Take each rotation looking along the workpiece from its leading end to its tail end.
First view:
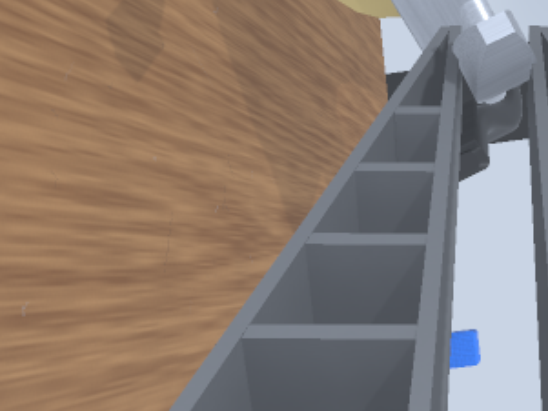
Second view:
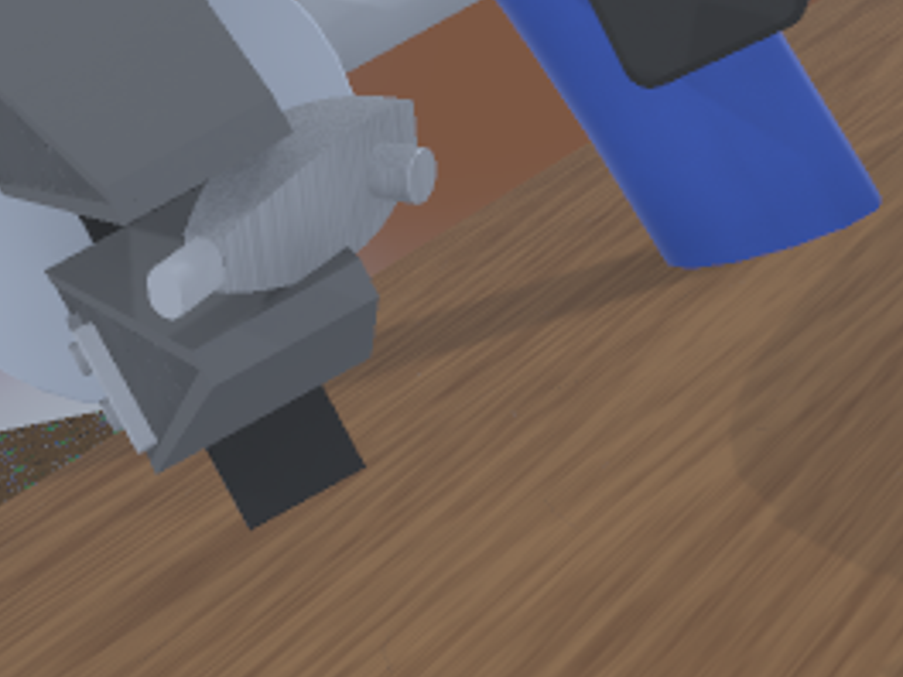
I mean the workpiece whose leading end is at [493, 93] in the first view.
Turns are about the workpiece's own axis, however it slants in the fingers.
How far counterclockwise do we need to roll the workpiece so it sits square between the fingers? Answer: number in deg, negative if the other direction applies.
27
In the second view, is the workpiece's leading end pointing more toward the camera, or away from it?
toward
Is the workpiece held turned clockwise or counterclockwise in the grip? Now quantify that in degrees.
27 degrees clockwise
